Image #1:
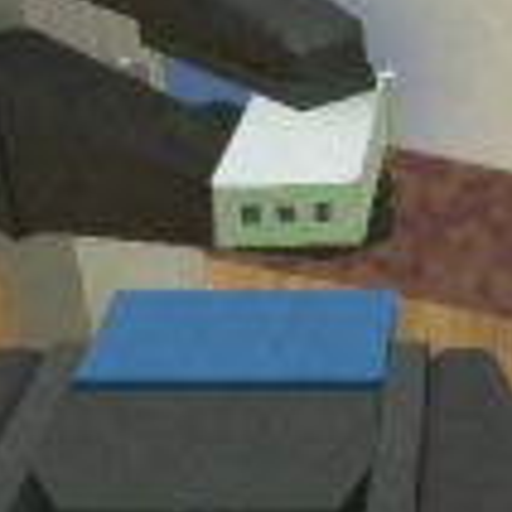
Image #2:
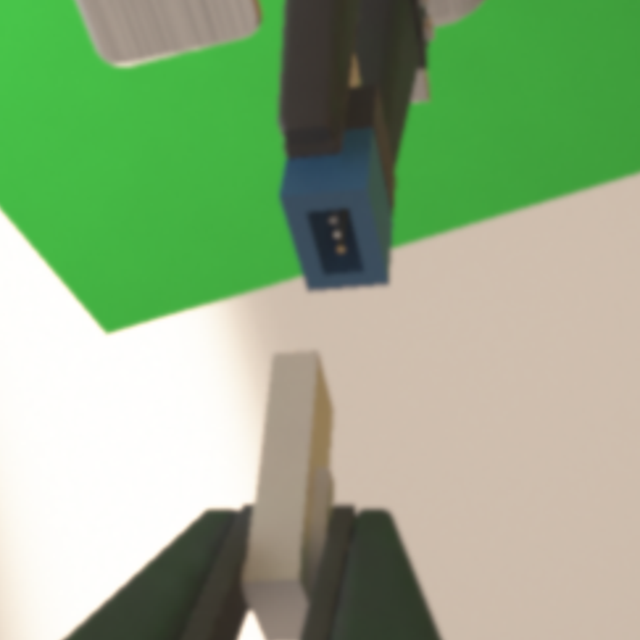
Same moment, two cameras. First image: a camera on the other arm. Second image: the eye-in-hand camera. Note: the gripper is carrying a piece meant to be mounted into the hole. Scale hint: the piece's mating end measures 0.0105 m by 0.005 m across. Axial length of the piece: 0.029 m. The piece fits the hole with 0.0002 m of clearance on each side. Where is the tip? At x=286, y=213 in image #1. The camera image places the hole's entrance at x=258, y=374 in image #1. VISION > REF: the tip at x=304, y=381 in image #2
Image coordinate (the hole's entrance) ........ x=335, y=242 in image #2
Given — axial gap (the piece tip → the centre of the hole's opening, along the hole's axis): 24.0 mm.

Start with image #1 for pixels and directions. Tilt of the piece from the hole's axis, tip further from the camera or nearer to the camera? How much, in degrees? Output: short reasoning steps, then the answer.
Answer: Tip at x=286, y=213
20 mm back along its center line: x=315, y=134
If it were straight, that would be at x=312, y=128
The difference has a component of 4.6 px further from the camera
At about 11.75 px/mm, that's 4.6 / 11.75 = 0.4 mm
Its tail end leans asin(0.4 / 20) = 1° that way, so its tip points nearer to the camera
Answer: 1 degree nearer
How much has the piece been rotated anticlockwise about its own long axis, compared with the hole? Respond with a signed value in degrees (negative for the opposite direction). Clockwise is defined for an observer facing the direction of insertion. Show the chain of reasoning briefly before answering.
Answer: Across its tip, its midline runs from x=213, y=216 to x=360, y=211
Matched to the hole, that would run from x=213, y=213 to x=360, y=214
So it's rolled about 2° clockwise
Answer: -2
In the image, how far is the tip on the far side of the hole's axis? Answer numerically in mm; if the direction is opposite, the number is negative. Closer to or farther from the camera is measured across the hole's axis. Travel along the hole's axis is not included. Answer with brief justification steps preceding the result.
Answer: Image #1: tip at x=286, y=213, hole at x=258, y=374
Image #2: tip at x=304, y=381, hole at x=335, y=242
Let g be the gap along the axis, d the offset away from image #1's camera, and s the offset to the right in image #1
s ≈ -1.1 mm
In image #1 it looks 11.4 mm out along the axis: 0.43 g - 0.9 d - 0.01 s = 11.4
In image #2 it looks 15.9 mm out along the axis: 0.67 g - 0.4 d + 0.62 s = 15.9
Solving: g = 24.1 mm, d = -1.2 mm
Answer: -1.2
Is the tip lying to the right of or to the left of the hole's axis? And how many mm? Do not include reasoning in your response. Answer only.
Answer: 1.1 mm left
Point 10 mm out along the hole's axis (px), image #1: x=276, y=309
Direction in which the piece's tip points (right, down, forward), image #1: [-0.01, 0.24, -0.97]
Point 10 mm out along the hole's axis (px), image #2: x=329, y=297
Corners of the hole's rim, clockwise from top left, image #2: x=305, y=211, x=348, y=207, x=364, y=271, x=323, y=275
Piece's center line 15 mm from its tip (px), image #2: x=293, y=492
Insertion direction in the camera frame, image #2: [-0.01, -0.72, 0.70]
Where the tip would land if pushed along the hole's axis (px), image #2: x=323, y=239
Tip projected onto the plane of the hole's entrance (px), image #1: x=245, y=352
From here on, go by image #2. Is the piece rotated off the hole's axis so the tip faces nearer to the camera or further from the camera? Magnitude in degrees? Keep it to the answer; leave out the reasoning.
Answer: 0 degrees
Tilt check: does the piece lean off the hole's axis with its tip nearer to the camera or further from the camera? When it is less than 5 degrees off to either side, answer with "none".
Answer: none
